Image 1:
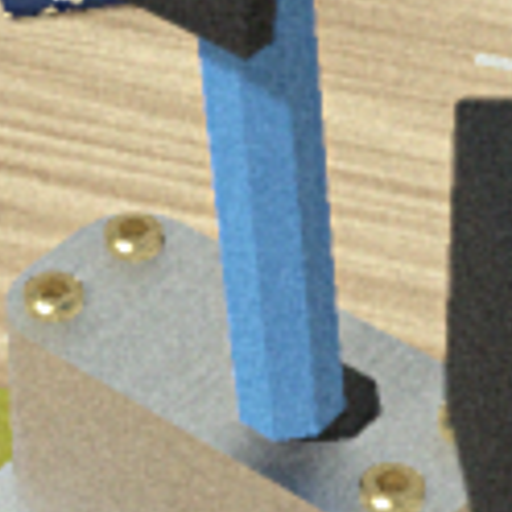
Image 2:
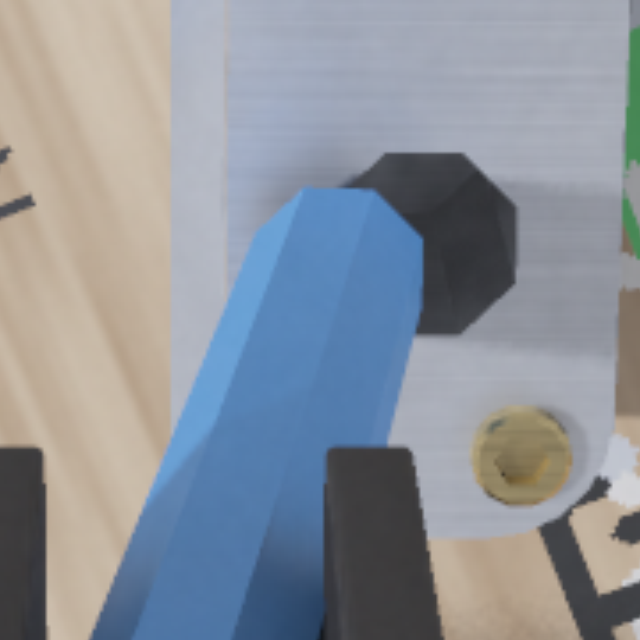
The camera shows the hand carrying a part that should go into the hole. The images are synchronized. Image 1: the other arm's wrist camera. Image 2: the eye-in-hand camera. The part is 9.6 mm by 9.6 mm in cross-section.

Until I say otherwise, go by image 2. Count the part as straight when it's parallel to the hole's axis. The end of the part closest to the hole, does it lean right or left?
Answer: It leans right.

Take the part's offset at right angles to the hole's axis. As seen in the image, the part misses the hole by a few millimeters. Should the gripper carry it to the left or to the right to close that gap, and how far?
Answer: To the right, 5.0 mm

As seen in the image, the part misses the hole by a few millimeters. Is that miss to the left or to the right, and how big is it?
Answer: To the left, 5.0 mm
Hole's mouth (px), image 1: (320, 400)
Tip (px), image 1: (289, 398)
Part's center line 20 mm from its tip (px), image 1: (275, 247)
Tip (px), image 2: (338, 269)
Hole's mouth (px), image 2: (421, 245)
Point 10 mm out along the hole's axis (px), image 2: (432, 296)
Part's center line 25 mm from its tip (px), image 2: (291, 412)
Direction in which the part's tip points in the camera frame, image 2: [0.13, -0.33, 0.94]
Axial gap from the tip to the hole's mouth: 4.0 mm
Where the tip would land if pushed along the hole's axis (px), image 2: (335, 249)
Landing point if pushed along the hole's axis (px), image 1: (288, 429)
